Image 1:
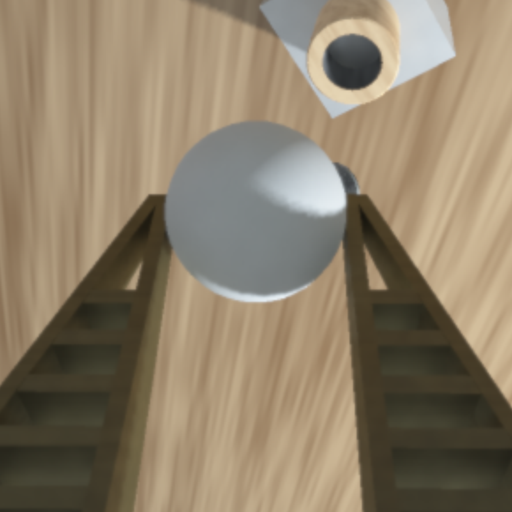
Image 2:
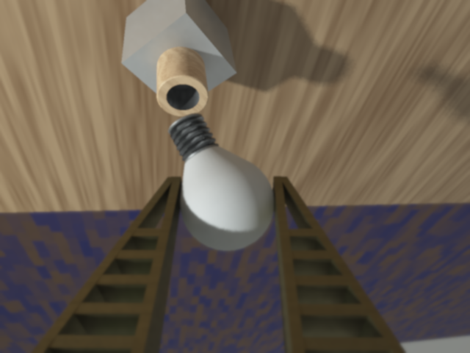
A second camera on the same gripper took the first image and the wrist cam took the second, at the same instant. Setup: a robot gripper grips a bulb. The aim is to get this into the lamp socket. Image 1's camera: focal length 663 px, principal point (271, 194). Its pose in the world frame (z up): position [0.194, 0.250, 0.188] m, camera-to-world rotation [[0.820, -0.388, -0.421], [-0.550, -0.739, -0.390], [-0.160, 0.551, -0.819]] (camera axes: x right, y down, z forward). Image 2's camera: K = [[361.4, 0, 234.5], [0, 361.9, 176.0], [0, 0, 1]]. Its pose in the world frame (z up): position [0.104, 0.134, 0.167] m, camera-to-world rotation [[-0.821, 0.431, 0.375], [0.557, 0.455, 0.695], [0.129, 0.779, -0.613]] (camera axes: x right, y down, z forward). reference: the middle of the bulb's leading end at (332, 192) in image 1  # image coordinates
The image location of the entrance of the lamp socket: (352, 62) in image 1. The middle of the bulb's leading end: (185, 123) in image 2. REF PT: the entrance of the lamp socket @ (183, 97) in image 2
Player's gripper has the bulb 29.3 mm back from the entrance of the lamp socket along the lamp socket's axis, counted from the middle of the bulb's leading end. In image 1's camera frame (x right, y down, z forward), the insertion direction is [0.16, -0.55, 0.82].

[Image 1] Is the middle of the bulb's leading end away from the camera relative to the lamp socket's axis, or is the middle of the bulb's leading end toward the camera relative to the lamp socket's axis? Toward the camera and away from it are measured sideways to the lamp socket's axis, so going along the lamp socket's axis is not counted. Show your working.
Image 1: leading end at (332, 192), lamp socket at (352, 62)
Image 2: leading end at (185, 123), lamp socket at (183, 97)
Let g be the gap along the axis, d the offset away from image 1's camera, and s the offset to the right in image 1
s ≈ 0.0 mm
In image 1 it looks 24.2 mm out along the axis: 0.39 g + 0.92 d = 24.2
In image 2 it looks 7.6 mm out along the axis: 0.63 g - 0.78 d - 0.01 s = 7.6
Solving: g = 29.3 mm, d = 13.9 mm
Answer: Away
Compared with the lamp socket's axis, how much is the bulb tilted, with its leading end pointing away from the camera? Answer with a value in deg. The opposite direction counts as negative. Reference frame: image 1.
24
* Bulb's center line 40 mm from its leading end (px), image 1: (209, 222)
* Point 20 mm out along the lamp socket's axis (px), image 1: (345, 104)
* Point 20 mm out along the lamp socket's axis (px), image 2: (185, 134)
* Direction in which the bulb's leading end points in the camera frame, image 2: [-0.47, -0.86, 0.18]
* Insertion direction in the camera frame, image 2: [-0.13, -0.78, 0.61]
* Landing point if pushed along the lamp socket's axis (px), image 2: (181, 66)
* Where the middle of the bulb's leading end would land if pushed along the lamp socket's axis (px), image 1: (343, 120)
